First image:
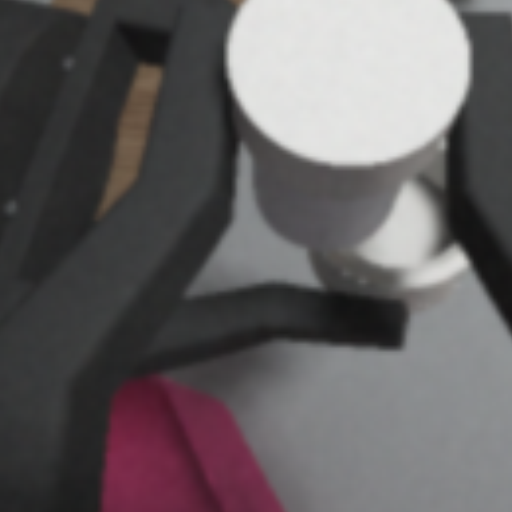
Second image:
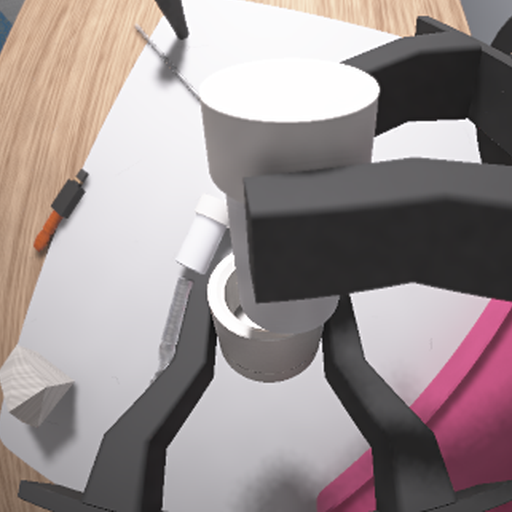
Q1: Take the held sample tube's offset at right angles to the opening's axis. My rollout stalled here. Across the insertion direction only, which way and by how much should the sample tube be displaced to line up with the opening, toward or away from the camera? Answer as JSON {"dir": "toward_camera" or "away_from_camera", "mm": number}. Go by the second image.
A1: {"dir": "away_from_camera", "mm": 12}
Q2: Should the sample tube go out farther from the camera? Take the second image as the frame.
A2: Yes
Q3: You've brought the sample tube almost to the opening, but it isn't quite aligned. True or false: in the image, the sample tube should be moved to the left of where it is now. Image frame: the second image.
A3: True
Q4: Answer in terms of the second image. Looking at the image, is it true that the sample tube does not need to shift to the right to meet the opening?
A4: Yes
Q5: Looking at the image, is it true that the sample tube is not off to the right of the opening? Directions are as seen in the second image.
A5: No
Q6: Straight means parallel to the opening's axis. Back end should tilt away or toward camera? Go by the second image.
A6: toward
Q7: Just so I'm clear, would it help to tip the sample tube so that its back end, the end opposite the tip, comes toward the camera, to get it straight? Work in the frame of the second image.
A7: Yes
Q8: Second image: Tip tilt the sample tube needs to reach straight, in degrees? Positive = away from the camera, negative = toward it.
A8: +3°
